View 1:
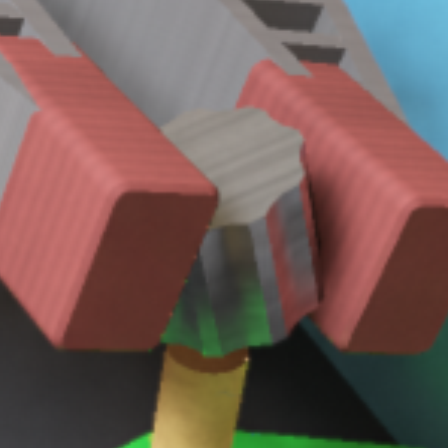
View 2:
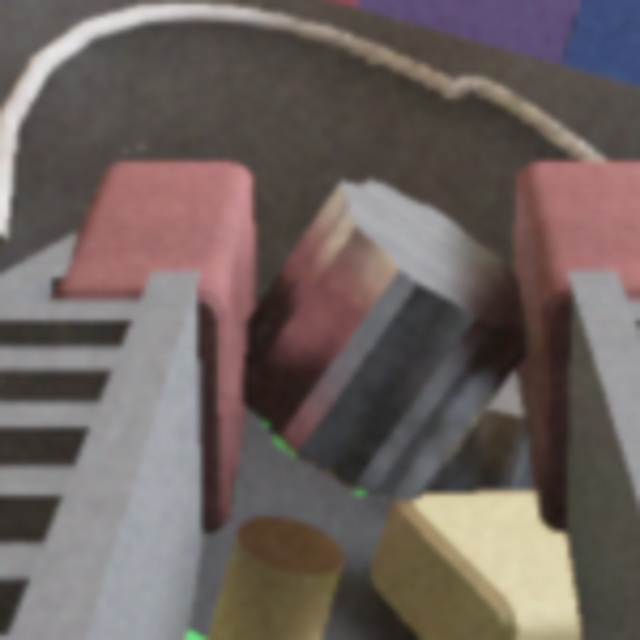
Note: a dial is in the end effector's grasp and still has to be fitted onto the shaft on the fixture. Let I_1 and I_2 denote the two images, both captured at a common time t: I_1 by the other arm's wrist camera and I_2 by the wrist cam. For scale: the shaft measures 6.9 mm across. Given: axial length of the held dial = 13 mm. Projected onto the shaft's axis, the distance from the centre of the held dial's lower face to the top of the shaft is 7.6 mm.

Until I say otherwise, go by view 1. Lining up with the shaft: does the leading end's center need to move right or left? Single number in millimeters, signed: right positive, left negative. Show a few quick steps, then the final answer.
Leading end at [231, 291], shaft at [207, 349]
Gap along the axis ≈ 7.6 mm
Pushed straight on, it lands at [219, 365]
Its miss has a component of 13.9 px right
Scale that way ≈ 12.0 px/mm
Offset = 13.9 / 12.0 = 1.2 mm
Final answer: -1.2
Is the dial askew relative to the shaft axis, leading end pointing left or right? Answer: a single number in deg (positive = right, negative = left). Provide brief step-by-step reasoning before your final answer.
Leading end at [231, 291]
10 mm back along its center line: [213, 200]
If it were straight, that would be at [249, 188]
The difference has a component of 33.9 px left
At about 12.9 px/mm, that's 33.9 / 12.9 = 2.6 mm
Its top leans asin(2.6 / 10) = 15° that way, so its leading end points right
Final answer: 15
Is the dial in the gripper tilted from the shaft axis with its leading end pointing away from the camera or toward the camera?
away
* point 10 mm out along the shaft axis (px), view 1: [223, 251]
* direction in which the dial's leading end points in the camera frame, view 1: [0.29, 0.66, 0.70]
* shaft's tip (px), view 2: [290, 545]
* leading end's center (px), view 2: [325, 421]
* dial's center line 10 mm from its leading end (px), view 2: [413, 297]
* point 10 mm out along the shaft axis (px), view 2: [330, 402]
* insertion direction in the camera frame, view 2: [-0.26, 0.93, 0.26]
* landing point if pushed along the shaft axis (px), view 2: [295, 528]
